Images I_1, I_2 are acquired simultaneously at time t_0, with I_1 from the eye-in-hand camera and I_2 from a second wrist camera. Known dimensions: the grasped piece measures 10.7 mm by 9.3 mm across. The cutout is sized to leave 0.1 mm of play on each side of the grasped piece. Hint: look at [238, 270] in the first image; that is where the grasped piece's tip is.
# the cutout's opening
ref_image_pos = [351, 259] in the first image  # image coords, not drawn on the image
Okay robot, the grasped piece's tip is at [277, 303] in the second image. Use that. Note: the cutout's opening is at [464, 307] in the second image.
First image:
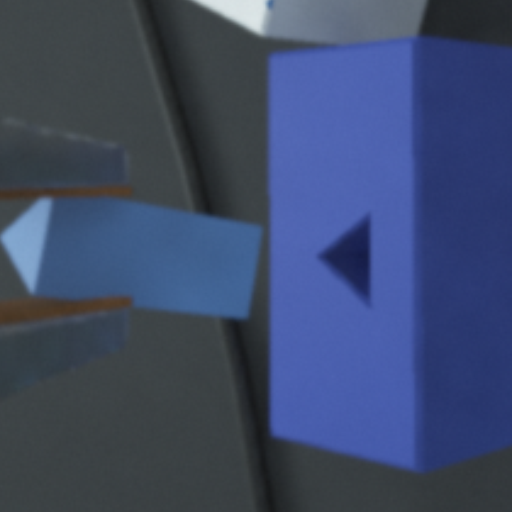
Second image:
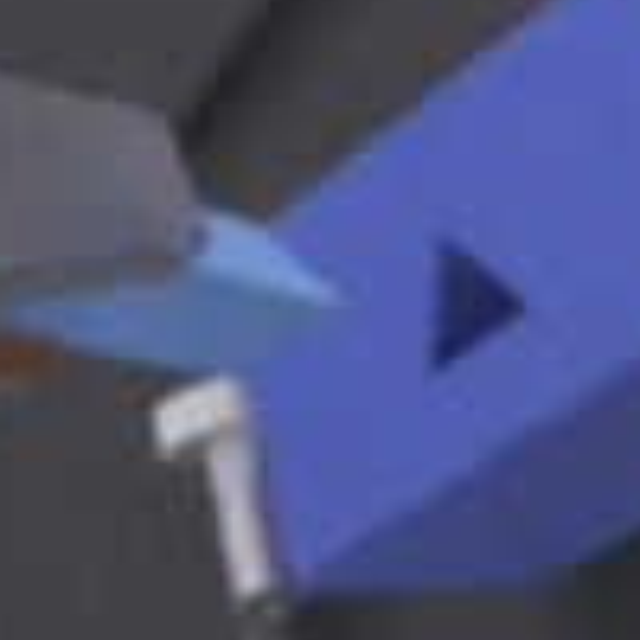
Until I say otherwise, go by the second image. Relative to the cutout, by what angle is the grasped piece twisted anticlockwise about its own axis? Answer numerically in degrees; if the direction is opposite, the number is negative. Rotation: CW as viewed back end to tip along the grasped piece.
0
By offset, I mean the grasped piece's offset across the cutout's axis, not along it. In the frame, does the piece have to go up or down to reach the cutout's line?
It has to go up in the frame.
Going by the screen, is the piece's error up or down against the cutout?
The error is down on the screen.
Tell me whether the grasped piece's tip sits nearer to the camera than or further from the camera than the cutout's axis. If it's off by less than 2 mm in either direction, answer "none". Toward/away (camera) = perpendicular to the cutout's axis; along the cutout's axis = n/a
none
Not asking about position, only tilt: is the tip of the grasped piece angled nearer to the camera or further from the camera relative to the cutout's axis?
further
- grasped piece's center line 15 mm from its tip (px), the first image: [122, 253]
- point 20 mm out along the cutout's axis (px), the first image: [221, 270]
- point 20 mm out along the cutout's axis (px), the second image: [256, 284]
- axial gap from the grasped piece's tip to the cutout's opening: 19 mm
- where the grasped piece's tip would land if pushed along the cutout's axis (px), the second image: [468, 322]
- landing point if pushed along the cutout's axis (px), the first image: [358, 260]
